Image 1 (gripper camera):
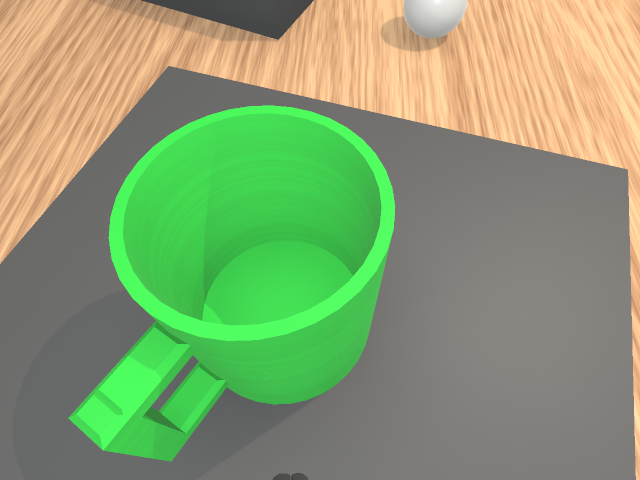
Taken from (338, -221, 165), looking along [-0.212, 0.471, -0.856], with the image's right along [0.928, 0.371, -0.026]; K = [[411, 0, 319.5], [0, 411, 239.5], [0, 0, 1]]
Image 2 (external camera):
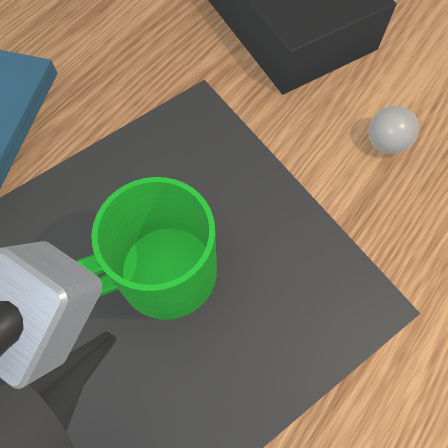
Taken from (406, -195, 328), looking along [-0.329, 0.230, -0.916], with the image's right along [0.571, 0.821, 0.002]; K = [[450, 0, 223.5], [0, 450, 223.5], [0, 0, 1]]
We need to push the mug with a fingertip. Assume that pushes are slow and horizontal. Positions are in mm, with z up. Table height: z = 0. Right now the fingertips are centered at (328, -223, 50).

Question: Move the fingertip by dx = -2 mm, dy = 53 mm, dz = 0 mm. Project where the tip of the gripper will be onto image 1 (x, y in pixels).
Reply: (354, 288)

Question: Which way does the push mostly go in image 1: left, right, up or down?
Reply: up

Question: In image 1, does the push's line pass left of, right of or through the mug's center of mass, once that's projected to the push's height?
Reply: Right of it

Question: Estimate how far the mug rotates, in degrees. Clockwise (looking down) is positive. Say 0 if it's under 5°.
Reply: -24

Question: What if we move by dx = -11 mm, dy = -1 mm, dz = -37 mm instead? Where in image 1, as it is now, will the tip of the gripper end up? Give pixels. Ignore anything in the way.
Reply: (268, 470)

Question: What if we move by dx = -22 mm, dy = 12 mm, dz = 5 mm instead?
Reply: (229, 392)
